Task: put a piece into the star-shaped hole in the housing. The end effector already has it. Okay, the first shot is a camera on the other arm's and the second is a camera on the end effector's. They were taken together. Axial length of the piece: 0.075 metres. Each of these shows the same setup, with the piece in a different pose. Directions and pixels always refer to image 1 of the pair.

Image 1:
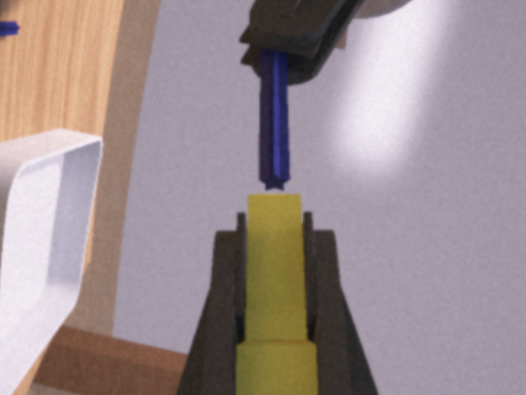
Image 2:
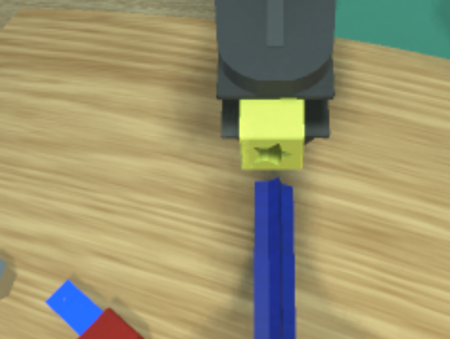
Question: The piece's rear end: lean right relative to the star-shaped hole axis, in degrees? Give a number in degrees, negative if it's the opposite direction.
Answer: 0
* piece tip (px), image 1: x=274, y=182
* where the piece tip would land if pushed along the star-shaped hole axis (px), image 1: x=274, y=208
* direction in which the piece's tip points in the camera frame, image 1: [0.02, 0.86, -0.51]

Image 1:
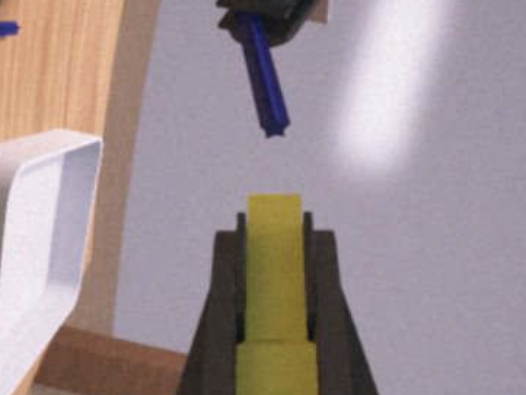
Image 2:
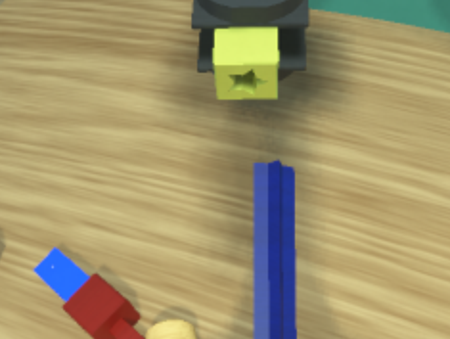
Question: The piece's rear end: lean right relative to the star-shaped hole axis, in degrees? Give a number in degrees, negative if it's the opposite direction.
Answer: -10
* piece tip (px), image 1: x=275, y=129
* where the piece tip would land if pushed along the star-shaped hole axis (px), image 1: x=276, y=196
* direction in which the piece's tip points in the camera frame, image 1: [0.19, 0.85, -0.50]

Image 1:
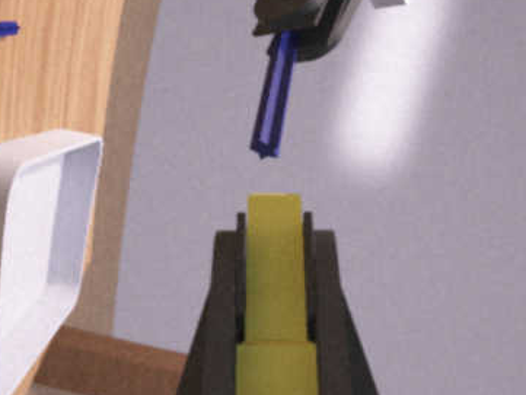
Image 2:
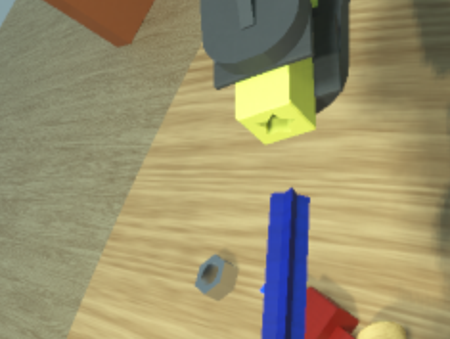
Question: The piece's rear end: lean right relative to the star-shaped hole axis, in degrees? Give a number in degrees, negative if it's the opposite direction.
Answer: 8
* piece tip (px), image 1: x=265, y=150
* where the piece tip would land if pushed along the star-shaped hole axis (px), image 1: x=265, y=205
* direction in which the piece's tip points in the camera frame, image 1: [-0.12, 0.85, -0.52]
